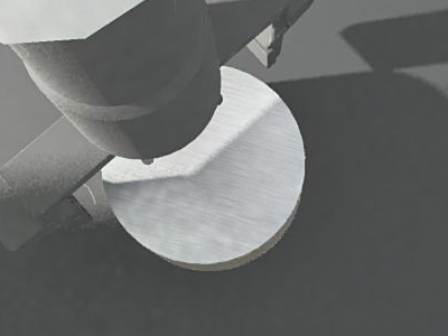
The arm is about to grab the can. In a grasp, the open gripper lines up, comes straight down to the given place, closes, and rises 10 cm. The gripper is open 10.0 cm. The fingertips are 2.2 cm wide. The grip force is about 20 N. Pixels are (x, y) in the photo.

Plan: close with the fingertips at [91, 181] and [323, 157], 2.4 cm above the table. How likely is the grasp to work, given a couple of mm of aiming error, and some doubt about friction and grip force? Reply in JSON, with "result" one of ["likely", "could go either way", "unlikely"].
{"result": "likely"}
